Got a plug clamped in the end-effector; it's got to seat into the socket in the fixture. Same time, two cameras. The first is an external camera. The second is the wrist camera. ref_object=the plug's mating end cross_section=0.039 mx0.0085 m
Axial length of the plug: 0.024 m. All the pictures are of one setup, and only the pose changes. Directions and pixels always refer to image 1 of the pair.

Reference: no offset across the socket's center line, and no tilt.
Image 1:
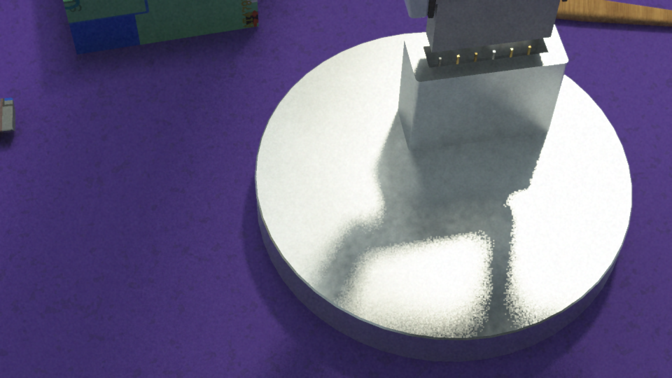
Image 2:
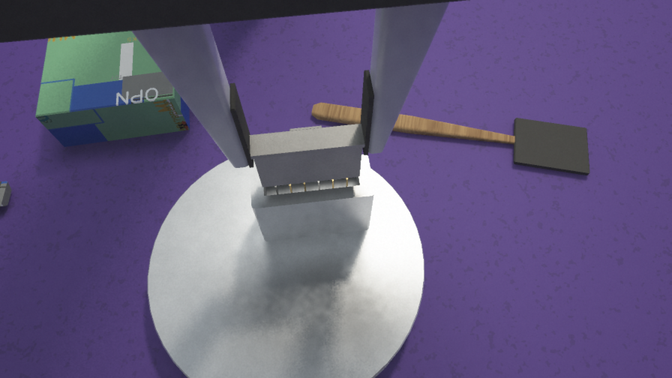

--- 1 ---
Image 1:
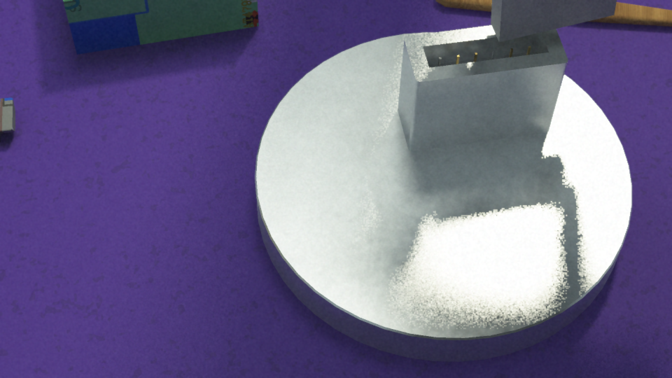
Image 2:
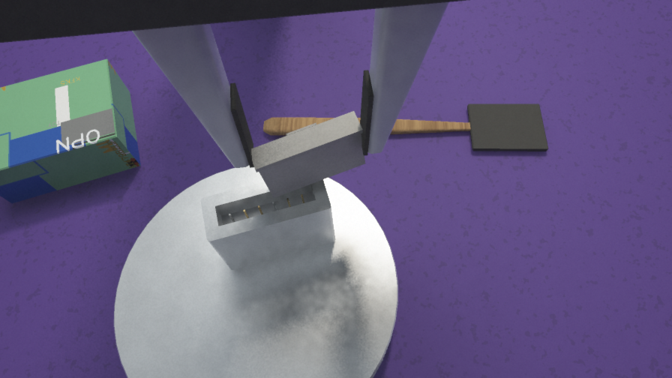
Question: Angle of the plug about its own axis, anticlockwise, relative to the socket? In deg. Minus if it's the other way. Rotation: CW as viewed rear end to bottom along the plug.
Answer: +4

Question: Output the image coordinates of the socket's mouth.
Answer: [485, 49]

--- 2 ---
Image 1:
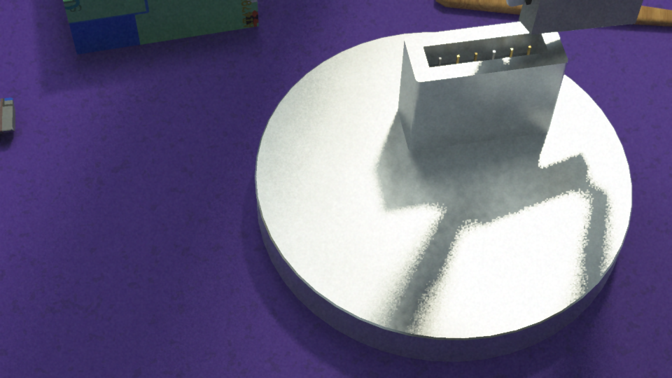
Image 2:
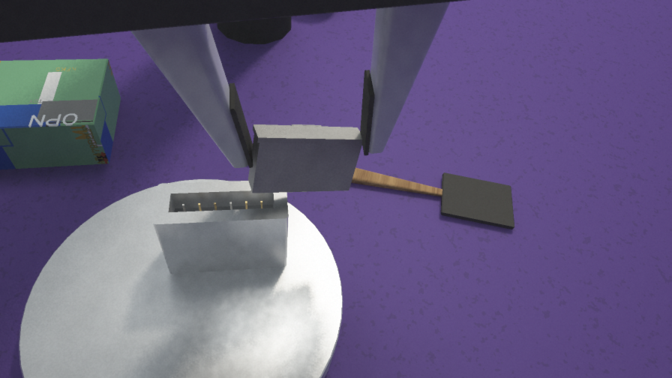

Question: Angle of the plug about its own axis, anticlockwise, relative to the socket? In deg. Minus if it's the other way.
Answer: +9

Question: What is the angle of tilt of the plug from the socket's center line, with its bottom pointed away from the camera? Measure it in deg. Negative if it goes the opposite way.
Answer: -16

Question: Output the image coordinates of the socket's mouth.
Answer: [485, 49]

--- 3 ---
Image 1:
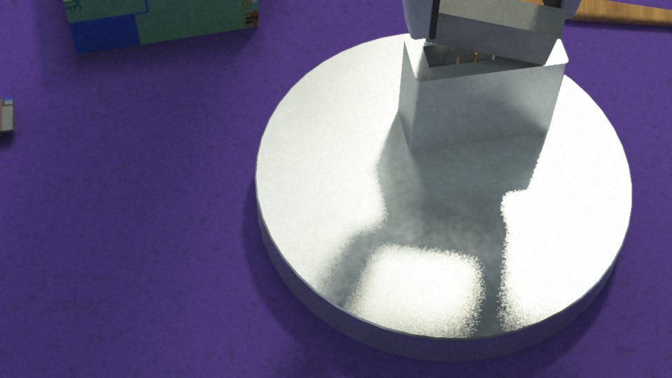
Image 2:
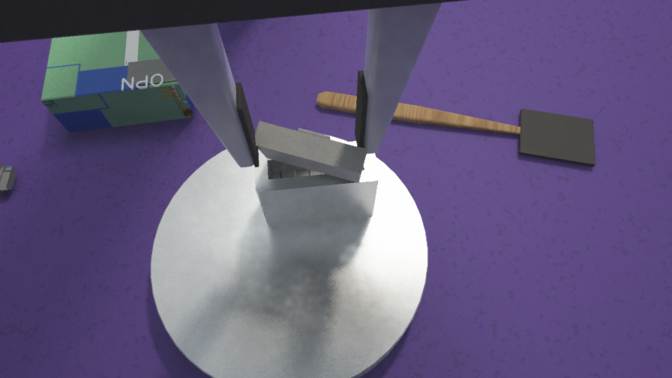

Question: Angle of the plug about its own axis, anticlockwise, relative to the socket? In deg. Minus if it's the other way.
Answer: -22

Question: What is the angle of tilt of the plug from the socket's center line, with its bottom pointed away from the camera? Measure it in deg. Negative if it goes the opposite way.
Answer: +19

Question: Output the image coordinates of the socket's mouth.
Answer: [485, 49]
